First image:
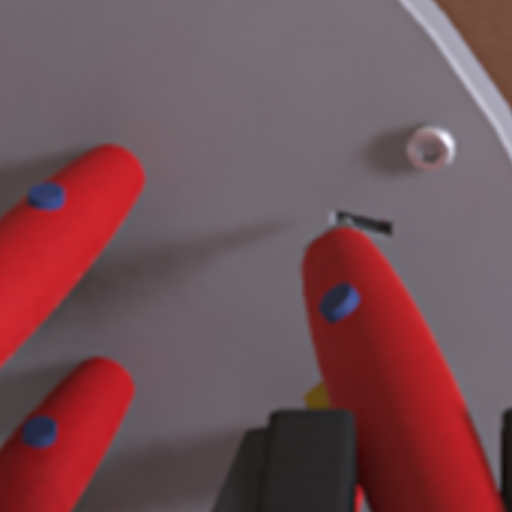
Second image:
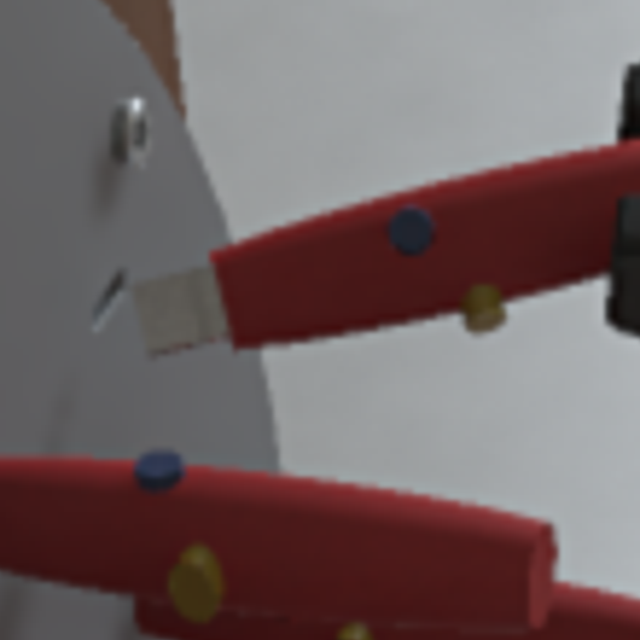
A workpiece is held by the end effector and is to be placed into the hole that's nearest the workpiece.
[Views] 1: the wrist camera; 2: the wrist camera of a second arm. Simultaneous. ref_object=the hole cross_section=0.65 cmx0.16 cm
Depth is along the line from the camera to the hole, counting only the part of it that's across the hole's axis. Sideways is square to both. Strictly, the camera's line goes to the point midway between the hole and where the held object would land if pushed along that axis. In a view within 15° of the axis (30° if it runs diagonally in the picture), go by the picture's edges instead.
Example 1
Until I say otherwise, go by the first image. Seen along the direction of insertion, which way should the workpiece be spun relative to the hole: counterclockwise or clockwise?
It should be spun clockwise.
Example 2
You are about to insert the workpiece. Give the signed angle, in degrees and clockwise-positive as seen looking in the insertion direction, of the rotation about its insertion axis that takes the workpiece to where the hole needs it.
+40°
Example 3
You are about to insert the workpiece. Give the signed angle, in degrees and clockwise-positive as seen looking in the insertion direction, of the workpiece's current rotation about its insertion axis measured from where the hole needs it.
-40°
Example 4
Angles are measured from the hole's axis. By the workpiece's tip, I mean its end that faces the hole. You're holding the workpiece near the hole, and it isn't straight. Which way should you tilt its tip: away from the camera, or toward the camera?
toward
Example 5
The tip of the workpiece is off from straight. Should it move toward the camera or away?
toward
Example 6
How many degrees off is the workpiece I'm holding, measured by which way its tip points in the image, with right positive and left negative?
-23°
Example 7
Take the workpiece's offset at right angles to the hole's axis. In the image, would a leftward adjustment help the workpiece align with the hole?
No
